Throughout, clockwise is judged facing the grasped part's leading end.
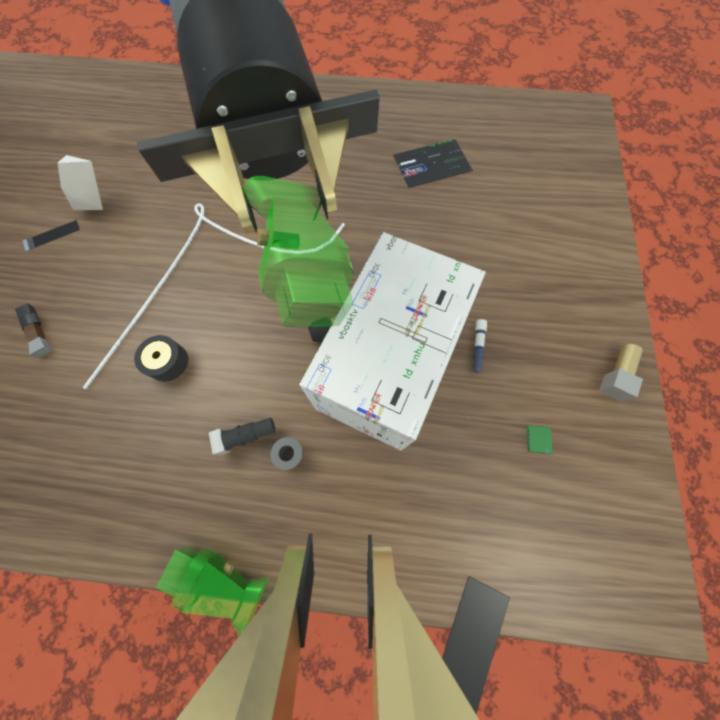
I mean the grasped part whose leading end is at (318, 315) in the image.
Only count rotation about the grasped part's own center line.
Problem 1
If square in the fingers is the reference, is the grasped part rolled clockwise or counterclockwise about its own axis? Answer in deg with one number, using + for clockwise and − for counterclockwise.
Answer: 27
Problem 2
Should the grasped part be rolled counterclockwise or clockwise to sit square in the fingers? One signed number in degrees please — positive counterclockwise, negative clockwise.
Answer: 27
